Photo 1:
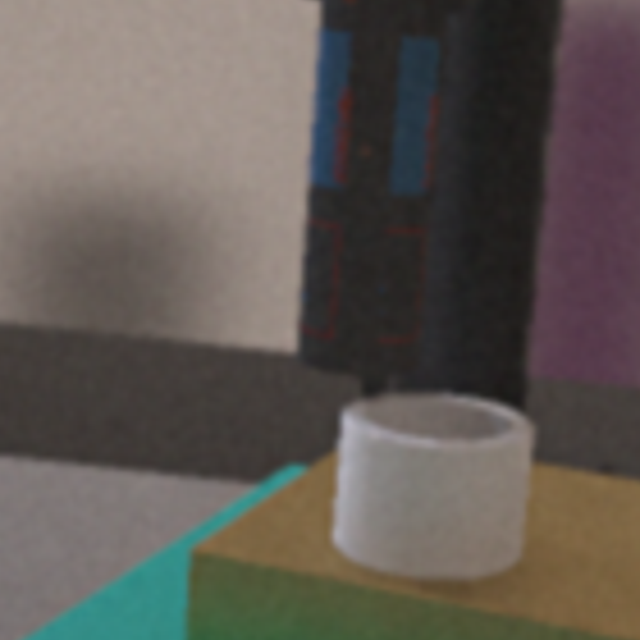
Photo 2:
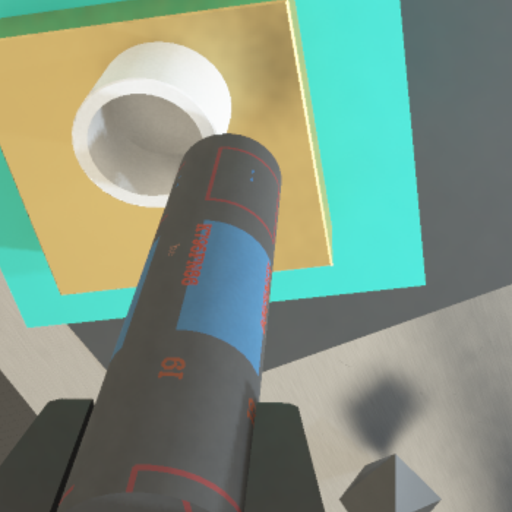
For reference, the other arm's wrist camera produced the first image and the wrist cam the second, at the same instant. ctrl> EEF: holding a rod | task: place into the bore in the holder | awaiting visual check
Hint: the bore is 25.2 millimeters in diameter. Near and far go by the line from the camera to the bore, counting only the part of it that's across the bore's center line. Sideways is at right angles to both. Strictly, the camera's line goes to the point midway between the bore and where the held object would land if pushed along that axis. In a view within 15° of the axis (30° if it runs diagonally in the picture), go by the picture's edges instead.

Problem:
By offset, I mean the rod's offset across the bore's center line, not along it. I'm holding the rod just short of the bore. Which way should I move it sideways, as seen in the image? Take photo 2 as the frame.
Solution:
Left.

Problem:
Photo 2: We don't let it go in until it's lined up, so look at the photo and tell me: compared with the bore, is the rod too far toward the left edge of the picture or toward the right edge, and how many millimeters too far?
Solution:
Toward the right edge, 19.0 mm

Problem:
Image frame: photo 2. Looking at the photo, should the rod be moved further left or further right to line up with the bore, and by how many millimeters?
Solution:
Further left, 19.0 mm
